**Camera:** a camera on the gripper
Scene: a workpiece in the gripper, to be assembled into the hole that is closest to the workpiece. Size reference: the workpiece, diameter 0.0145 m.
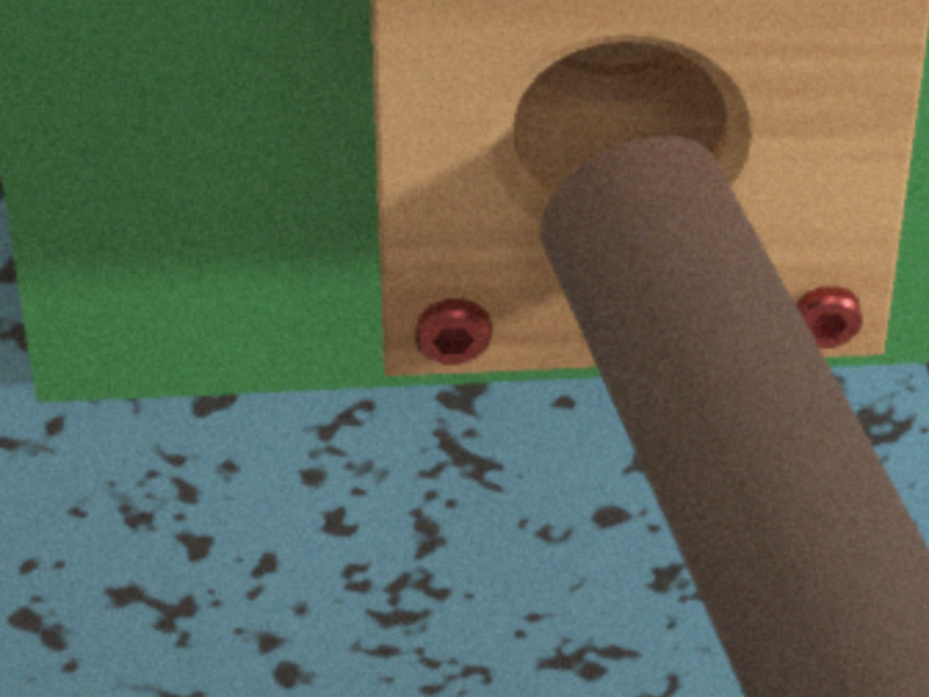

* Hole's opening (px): (622, 140)
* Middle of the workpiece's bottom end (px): (632, 206)
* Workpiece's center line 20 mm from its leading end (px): (729, 402)
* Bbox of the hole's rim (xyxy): [513, 54, 729, 222]
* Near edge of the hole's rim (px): (617, 53)
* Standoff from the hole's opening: 3.5 mm
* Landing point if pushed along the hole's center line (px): (630, 178)
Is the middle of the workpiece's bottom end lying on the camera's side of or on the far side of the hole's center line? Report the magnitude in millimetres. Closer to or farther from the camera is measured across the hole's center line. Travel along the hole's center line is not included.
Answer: 3.8 mm to the far side
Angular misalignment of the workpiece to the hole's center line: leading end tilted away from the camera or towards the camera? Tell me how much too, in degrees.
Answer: 9° towards
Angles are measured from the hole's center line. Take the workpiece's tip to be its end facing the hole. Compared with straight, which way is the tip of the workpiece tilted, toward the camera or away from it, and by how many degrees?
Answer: Toward the camera, 9°
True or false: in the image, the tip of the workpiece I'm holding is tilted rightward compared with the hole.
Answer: False
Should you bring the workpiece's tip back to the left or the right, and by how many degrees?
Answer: The right, 17°
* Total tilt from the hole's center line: 19°
